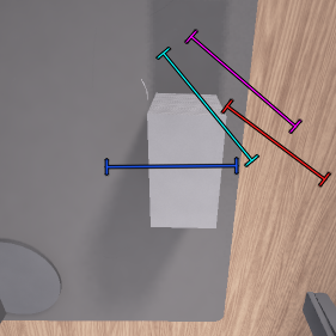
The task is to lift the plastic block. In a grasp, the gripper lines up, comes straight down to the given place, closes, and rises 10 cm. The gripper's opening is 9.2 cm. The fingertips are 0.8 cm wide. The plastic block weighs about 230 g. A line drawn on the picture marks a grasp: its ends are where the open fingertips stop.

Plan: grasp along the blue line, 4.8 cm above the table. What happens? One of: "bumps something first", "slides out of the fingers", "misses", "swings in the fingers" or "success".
success
